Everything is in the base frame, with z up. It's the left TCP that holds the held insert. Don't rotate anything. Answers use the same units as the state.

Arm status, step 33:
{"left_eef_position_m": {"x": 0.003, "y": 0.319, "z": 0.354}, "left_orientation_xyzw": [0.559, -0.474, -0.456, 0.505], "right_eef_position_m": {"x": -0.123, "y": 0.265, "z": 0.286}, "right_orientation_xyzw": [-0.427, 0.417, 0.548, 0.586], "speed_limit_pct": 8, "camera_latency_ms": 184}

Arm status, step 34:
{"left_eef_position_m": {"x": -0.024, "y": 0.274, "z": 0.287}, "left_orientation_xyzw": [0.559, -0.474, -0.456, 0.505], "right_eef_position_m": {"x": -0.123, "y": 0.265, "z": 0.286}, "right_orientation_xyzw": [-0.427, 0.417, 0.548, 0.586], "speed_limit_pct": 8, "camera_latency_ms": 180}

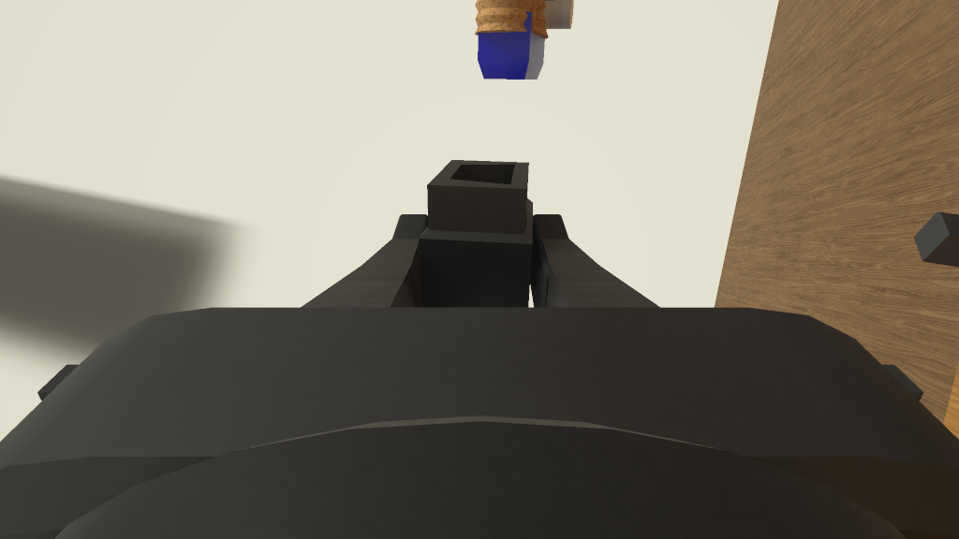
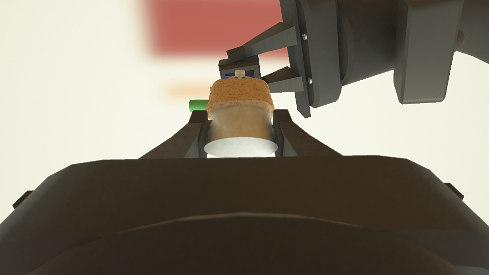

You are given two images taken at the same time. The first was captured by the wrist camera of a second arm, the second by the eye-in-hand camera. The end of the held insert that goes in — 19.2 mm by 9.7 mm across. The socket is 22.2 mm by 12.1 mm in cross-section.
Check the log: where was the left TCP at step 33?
{"x": 0.003, "y": 0.319, "z": 0.354}
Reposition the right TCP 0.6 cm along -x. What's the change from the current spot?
{"x": -0.006, "y": 0.000, "z": 0.000}
